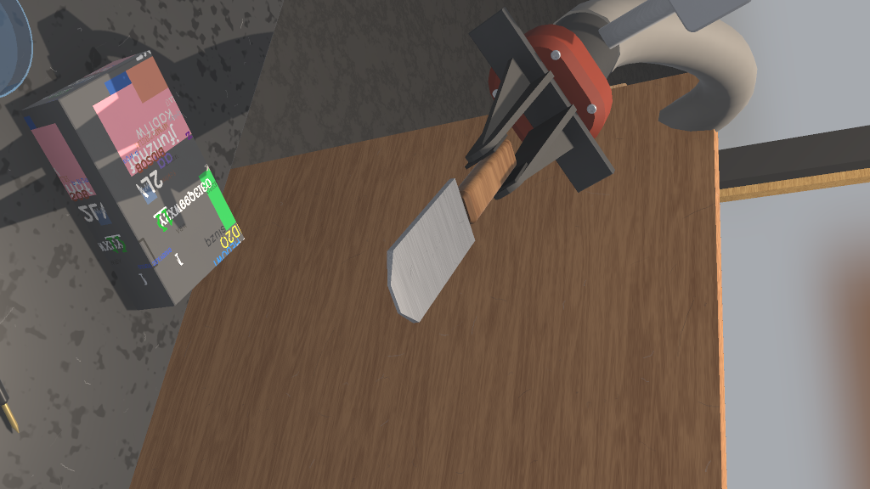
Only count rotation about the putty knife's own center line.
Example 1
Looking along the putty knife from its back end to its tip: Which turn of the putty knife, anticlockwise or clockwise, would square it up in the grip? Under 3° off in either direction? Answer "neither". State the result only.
clockwise
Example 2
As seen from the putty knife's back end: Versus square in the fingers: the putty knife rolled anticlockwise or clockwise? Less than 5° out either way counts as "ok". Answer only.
anticlockwise
